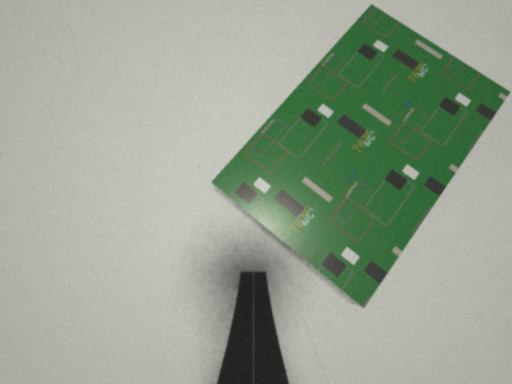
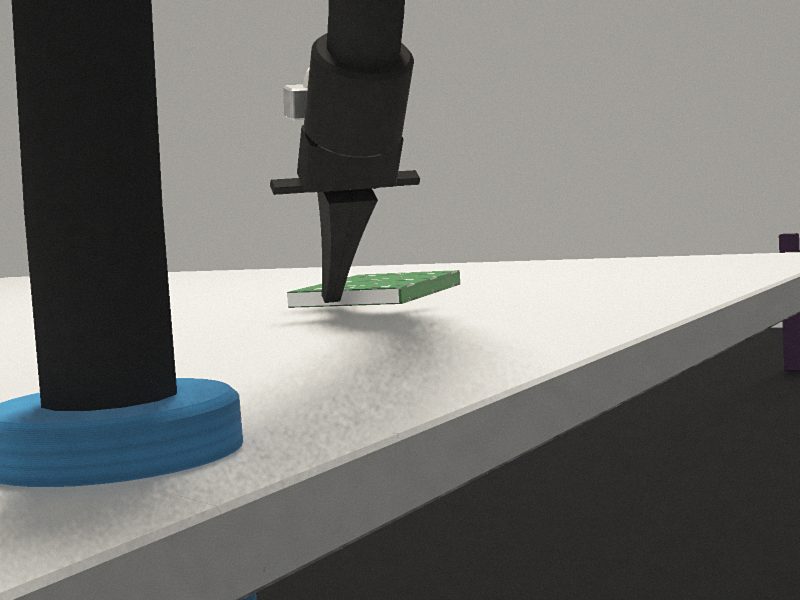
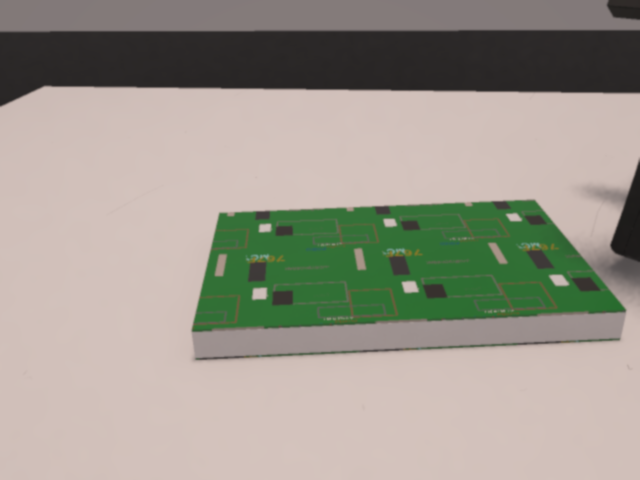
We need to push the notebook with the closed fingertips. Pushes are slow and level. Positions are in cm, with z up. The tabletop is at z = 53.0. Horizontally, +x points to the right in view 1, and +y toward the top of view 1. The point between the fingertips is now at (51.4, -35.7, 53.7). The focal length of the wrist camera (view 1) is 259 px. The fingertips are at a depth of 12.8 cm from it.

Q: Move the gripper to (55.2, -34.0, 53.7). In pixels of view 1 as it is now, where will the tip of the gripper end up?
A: (328, 241)

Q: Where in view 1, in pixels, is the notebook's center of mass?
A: (363, 139)

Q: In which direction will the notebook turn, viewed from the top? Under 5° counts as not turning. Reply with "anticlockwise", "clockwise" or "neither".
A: anticlockwise

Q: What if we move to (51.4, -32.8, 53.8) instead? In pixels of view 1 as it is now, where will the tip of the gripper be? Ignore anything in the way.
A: (253, 218)

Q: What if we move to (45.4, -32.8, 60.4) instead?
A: (25, 185)
